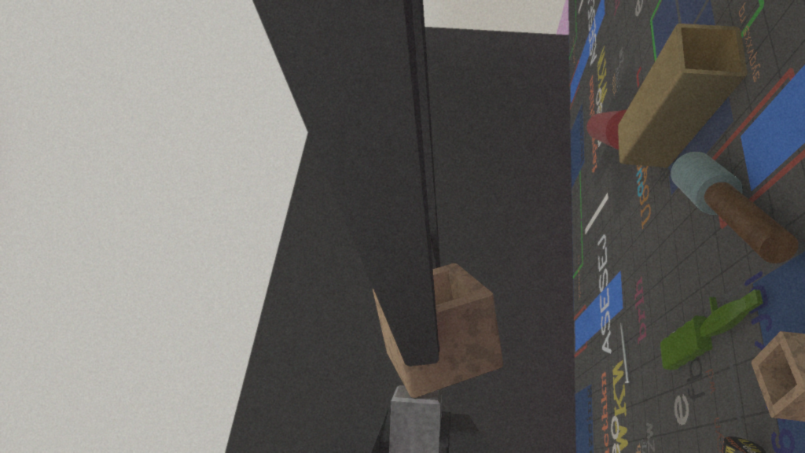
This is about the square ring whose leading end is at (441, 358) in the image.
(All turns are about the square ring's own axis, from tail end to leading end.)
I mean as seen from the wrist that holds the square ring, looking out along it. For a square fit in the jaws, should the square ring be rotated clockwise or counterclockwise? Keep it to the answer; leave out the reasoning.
Clockwise
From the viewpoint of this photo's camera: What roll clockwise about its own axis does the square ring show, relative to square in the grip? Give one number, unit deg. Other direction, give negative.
-21
